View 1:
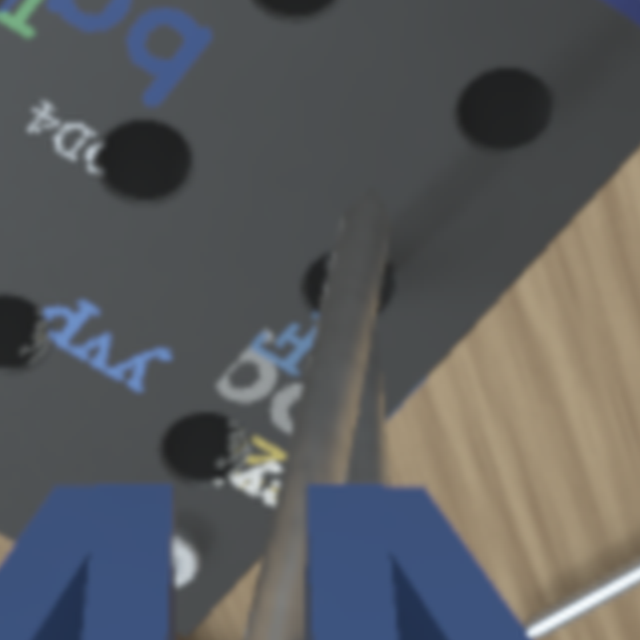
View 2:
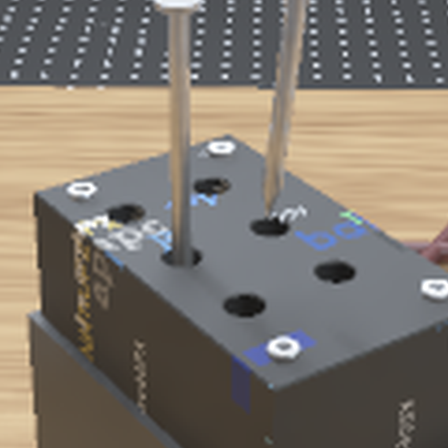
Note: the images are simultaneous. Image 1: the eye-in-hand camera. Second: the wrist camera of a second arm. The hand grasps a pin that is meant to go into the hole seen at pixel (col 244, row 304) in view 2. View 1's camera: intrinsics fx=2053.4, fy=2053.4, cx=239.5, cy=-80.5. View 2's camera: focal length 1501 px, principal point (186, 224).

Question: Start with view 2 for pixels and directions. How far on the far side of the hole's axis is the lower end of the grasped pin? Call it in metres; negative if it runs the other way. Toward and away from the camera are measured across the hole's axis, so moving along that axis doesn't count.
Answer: +0.0078

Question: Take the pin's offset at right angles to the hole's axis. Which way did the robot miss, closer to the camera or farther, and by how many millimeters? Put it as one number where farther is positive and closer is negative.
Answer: +7.8 mm

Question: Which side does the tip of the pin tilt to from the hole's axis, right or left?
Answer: left

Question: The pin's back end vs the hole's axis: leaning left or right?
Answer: right

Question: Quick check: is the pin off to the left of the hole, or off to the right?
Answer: It's off to the right.

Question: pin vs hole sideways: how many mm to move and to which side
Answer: 3.0 mm, left

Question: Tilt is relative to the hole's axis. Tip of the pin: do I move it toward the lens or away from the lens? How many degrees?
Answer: Away from the lens, 7°

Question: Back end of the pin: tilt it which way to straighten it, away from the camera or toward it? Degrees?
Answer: Toward the camera, 7°
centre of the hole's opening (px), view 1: (506, 111)
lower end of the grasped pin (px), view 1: (373, 190)
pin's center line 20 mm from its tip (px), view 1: (329, 398)
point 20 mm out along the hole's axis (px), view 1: (552, 312)
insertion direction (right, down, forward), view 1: [0.00, -0.41, 0.91]
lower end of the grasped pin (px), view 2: (268, 215)
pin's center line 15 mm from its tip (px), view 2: (282, 108)
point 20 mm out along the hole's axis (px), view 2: (245, 170)
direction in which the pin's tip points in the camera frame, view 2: [-0.10, 0.92, 0.38]
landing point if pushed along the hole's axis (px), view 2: (267, 274)
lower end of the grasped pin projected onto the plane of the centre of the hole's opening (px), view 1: (364, 105)

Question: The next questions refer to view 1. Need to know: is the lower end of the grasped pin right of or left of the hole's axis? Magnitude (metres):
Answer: 0.0081 m left
